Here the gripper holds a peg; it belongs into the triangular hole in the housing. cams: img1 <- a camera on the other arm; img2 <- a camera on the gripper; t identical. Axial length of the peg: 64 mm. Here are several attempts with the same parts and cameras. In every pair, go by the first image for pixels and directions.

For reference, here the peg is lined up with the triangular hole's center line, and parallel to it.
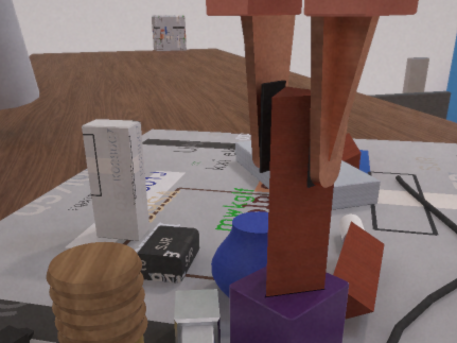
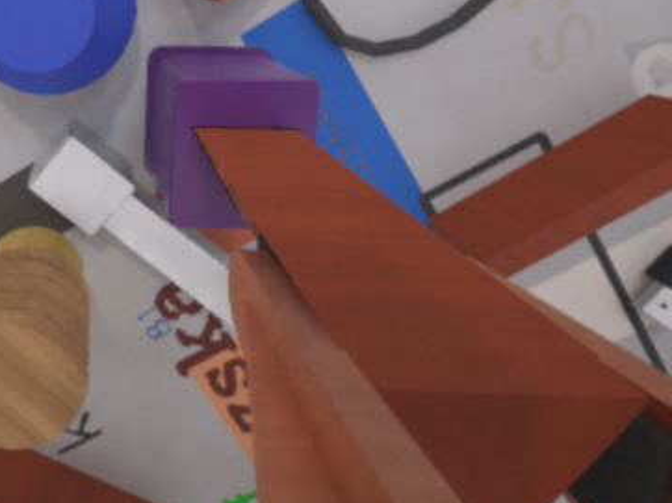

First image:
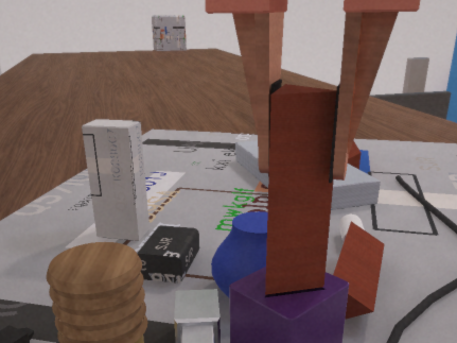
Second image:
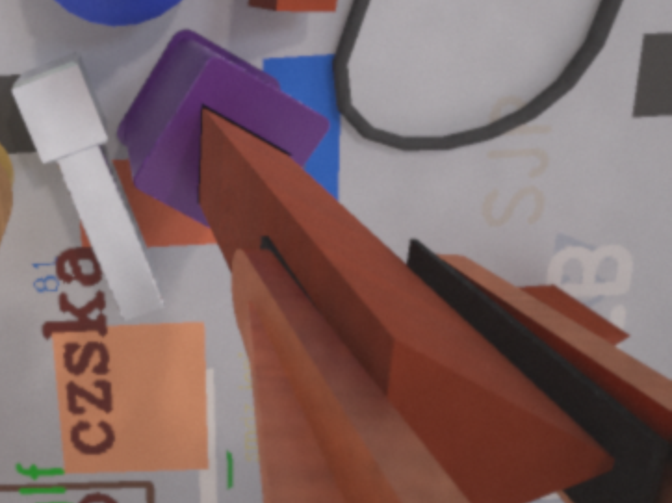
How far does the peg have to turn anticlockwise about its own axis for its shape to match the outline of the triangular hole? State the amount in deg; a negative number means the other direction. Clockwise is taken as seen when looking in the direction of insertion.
0

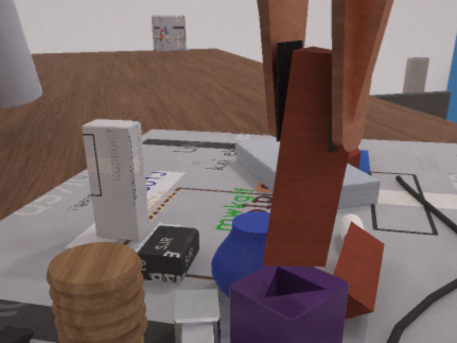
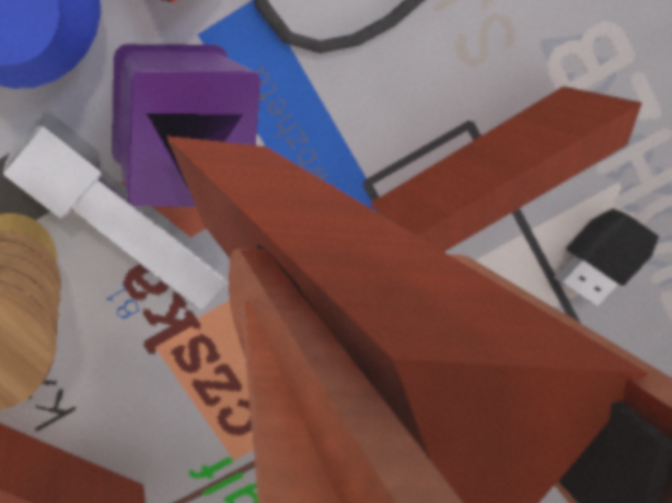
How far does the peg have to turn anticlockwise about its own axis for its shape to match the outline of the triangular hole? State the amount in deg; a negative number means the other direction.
+6
